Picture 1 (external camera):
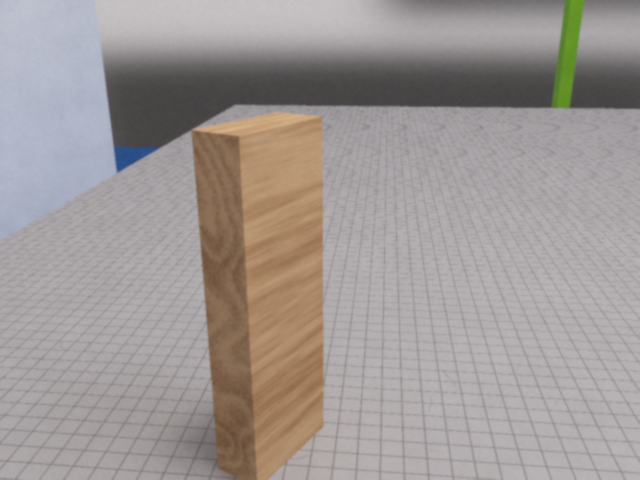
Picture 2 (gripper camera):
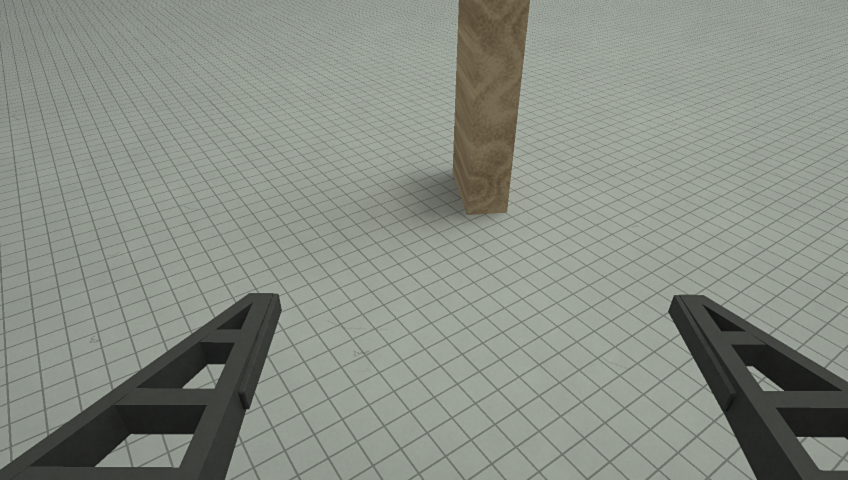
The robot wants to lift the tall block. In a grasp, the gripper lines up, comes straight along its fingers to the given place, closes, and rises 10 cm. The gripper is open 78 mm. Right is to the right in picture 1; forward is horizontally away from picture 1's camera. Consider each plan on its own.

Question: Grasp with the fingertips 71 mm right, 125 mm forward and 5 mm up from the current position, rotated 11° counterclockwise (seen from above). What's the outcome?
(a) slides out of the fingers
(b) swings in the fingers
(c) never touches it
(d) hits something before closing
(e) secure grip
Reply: d

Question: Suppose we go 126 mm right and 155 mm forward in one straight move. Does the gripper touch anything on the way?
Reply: Yes

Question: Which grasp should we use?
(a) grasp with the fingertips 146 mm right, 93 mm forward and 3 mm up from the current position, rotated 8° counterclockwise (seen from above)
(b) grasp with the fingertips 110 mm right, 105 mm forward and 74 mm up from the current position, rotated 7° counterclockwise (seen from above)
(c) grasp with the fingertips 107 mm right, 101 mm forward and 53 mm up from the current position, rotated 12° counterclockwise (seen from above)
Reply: (c)

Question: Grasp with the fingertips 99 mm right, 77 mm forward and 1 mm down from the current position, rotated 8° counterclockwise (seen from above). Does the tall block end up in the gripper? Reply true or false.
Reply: false
